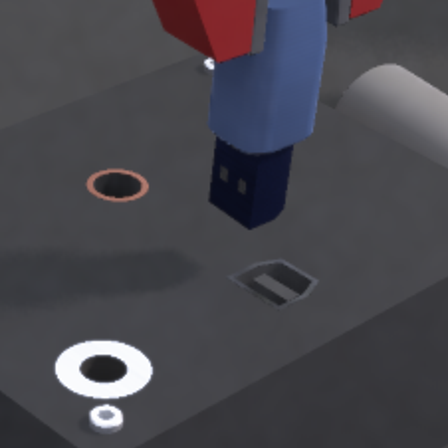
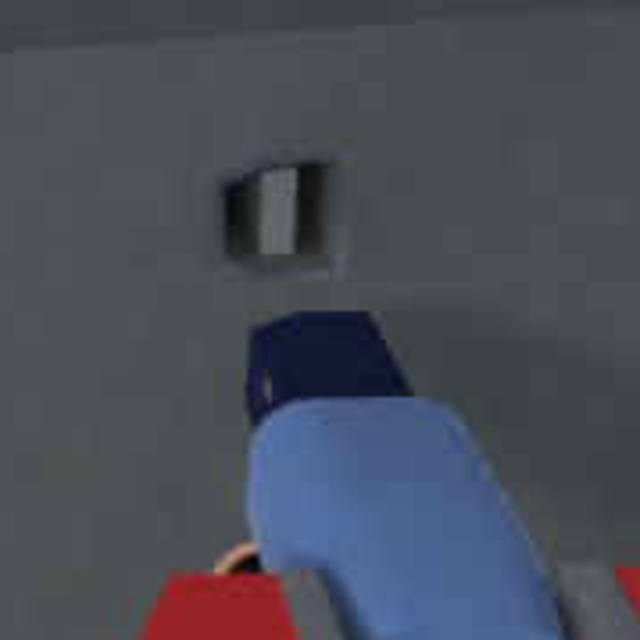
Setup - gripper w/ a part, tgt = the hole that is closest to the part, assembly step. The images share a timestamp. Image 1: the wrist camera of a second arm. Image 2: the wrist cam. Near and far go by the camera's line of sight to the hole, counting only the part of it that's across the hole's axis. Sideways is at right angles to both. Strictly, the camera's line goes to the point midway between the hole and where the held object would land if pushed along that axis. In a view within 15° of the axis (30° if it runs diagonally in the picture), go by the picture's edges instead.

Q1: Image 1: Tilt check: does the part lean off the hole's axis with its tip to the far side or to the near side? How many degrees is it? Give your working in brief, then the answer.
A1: Tip at [249, 208]
20 mm back along its center line: [267, 74]
If it were straight, that would be at [262, 71]
The difference has a component of 2.1 px to the near side
At about 3.69 px/mm, that's 2.1 / 3.69 = 0.6 mm
Its back end leans asin(0.6 / 20) = 2° that way, so its tip points to the far side
Answer: 2° to the far side
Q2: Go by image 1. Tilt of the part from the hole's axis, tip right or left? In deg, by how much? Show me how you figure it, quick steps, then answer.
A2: Tip at [249, 208]
20 mm back along its center line: [267, 74]
If it were straight, that would be at [262, 71]
The difference has a component of 5.2 px right
At about 8.05 px/mm, that's 5.2 / 8.05 = 0.6 mm
Its back end leans asin(0.6 / 20) = 2° that way, so its tip points left
Answer: 2° left
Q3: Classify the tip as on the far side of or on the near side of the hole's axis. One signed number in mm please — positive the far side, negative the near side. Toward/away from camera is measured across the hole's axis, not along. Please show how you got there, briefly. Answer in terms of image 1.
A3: Image 1: tip at [249, 208], hole at [276, 281]
Image 2: tip at [303, 364], hole at [281, 218]
Let g be the gap along the axis, d the offset away from image 1's camera, and s the offset to the right in image 1
s ≈ -4.5 mm
In image 1 it looks 9.1 mm out along the axis: 0.83 g + 0.55 d + 0.01 s = 9.1
In image 2 it looks -2.6 mm across the axis (right is positive): -0.95 d - 0.31 s = -2.6
Solving: g = 8.2 mm, d = 4.2 mm
Answer: 4.2
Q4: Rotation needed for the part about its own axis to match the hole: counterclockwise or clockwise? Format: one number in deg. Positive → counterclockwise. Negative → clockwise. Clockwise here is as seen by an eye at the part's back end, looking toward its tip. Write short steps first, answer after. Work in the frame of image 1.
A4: Across its tip, its midline runs from [228, 194] to [269, 223]
Matched to the hole, that would run from [227, 195] to [271, 222]
So it's rolled about 3° clockwise
Answer: 3
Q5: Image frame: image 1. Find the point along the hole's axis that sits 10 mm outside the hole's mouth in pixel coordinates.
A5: [283, 217]
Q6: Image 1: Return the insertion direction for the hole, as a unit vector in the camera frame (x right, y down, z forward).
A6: [-0.08, 0.82, 0.57]
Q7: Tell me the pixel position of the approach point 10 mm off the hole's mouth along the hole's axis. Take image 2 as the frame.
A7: [317, 296]
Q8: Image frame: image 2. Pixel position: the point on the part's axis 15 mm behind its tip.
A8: [365, 499]
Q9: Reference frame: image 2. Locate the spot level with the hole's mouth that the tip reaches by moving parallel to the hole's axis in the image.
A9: [275, 298]
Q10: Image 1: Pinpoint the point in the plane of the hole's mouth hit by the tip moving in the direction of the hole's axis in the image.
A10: [244, 261]
